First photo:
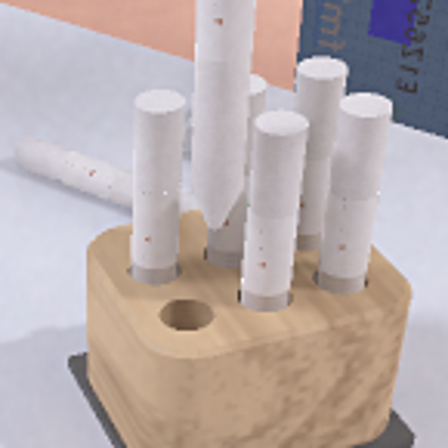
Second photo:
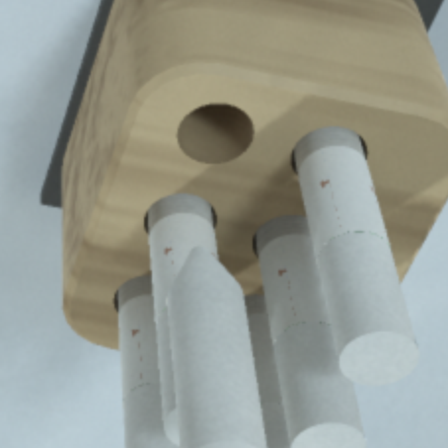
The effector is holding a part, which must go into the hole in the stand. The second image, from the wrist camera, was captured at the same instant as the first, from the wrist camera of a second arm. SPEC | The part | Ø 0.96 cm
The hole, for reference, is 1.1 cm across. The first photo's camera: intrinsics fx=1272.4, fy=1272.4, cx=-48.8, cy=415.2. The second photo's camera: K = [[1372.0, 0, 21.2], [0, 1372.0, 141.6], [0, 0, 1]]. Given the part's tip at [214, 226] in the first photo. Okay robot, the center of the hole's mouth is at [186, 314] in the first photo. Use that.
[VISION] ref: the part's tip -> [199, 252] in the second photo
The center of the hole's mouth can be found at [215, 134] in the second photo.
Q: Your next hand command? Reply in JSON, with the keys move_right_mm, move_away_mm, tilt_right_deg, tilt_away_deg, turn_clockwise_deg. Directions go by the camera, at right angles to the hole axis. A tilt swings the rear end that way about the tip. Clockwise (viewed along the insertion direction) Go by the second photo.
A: {"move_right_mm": 4.3, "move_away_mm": -1.9, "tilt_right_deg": 0, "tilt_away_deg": 1, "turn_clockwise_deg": 0}
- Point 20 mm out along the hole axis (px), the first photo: [190, 230]
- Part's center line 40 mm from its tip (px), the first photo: [225, 25]
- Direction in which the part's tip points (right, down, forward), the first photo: [0.09, 0.75, 0.65]
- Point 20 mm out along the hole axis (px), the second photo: [229, 227]
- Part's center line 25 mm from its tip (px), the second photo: [217, 396]
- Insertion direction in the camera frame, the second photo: [0.02, -0.62, 0.79]
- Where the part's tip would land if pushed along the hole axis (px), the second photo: [187, 148]
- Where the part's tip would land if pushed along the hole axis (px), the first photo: [208, 319]
